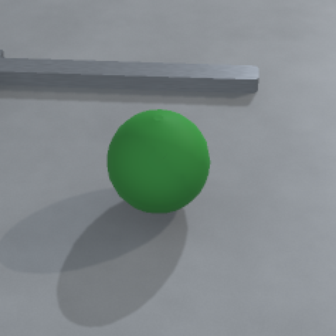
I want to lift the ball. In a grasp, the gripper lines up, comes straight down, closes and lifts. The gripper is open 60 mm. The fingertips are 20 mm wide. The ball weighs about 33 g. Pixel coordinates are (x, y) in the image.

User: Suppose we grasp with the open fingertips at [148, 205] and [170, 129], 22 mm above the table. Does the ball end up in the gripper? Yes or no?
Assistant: Yes
